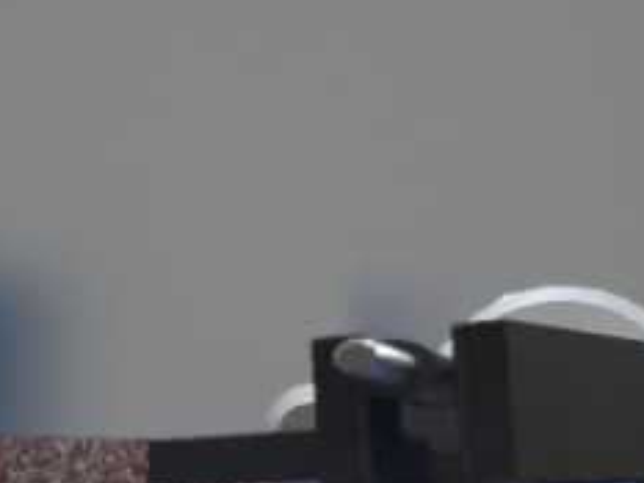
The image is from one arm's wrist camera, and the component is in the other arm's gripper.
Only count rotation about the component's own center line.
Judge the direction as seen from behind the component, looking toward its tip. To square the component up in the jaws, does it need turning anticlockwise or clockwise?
clockwise
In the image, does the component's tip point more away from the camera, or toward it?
toward
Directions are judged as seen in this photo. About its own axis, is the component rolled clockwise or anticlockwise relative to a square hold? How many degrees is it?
6° clockwise
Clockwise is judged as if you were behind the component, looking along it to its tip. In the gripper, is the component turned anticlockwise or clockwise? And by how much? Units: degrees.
6° anticlockwise
